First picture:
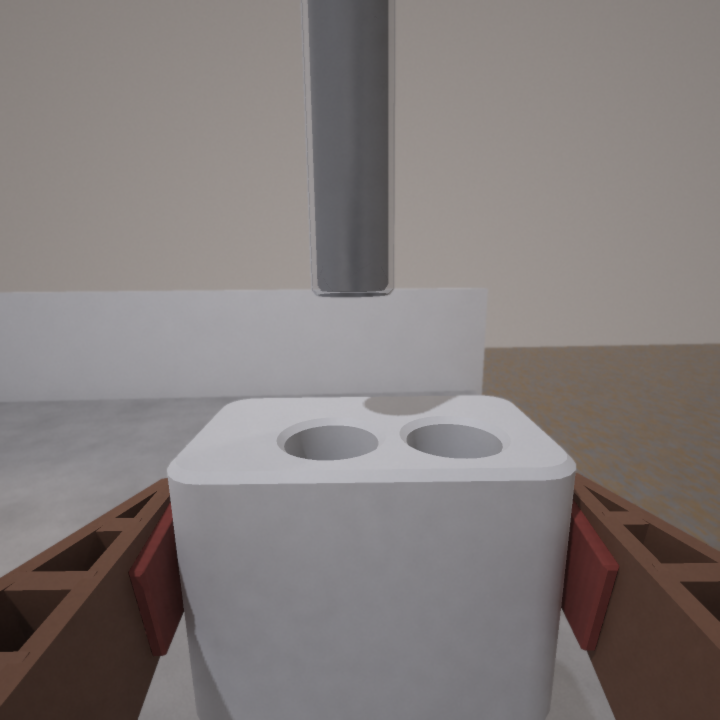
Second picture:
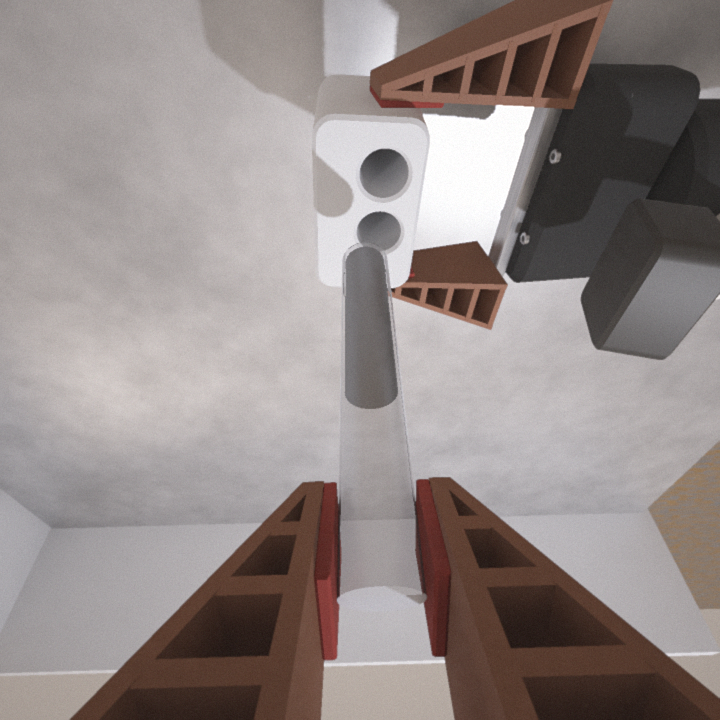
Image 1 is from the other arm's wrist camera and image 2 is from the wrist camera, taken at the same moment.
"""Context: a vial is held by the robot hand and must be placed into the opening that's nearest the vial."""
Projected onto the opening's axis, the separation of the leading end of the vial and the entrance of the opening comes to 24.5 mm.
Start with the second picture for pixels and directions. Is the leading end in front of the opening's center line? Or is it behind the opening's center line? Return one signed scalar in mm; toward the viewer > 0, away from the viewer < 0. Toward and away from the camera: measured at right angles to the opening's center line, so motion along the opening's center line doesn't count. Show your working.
The second picture: leading end at (364, 260), opening at (378, 233)
The first picture: leading end at (353, 294), opening at (331, 436)
Let g be the gap along the axis, d the offset away from the second picture's camera, and s the offset to the right in the second picture
s ≈ -5.7 mm
In the second picture it looks 7.8 mm out along the axis: 0.5 g + 0.86 d + 0.03 s = 7.8
In the first picture it looks 24.9 mm out along the axis: 0.92 g - 0.03 d - 0.39 s = 24.9
Solving: g = 24.5 mm, d = -5.0 mm
Answer: +5.0

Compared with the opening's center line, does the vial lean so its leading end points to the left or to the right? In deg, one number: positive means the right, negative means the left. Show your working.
Leading end at (364, 260)
50 mm back along its center line: (370, 375)
If it were straight, that would be at (371, 374)
The difference has a component of 0.5 px to the left
At about 4.06 px/mm, that's 0.5 / 4.06 = 0.1 mm
Its tail end leans asin(0.1 / 50) = 0° that way
Answer: 0
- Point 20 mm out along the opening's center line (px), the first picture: (328, 324)
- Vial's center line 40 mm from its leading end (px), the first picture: (348, 41)
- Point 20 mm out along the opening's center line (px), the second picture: (382, 264)
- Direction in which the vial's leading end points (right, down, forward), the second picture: [-0.02, -0.72, 0.69]
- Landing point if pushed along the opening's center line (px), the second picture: (362, 223)
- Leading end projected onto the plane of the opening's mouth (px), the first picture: (355, 423)
